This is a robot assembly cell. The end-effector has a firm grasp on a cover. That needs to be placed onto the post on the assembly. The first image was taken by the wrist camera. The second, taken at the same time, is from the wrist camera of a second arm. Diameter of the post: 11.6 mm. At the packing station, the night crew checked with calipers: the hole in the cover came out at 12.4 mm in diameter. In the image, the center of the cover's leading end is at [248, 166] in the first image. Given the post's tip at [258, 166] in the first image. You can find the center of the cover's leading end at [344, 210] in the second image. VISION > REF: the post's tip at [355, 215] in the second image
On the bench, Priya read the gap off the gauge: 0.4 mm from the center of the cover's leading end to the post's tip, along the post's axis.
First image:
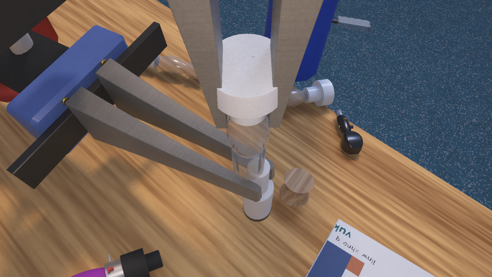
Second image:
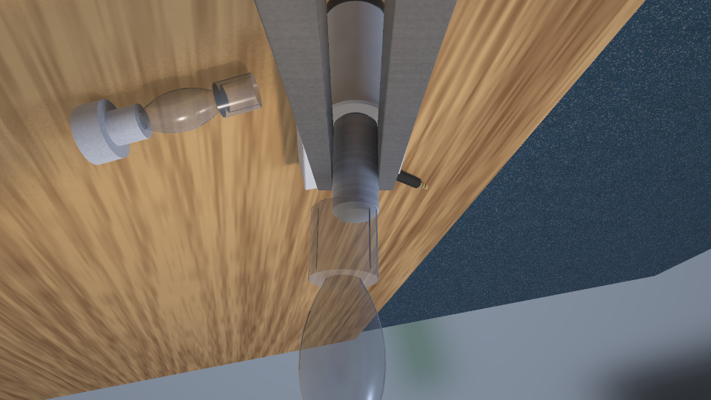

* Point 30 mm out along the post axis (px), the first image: [259, 136]
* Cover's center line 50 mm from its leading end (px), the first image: [247, 110]
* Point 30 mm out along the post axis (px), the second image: [355, 341]
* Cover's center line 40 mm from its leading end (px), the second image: [342, 389]
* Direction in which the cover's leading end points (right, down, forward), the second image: [0.00, -0.91, 0.42]
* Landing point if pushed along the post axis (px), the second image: [344, 208]
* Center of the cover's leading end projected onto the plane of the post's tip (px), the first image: [248, 166]
